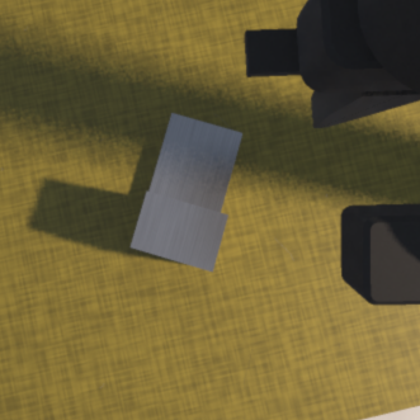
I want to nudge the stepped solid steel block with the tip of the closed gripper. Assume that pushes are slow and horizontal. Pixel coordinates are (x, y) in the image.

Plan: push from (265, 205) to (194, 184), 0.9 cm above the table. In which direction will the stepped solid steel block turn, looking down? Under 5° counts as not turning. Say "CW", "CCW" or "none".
CCW
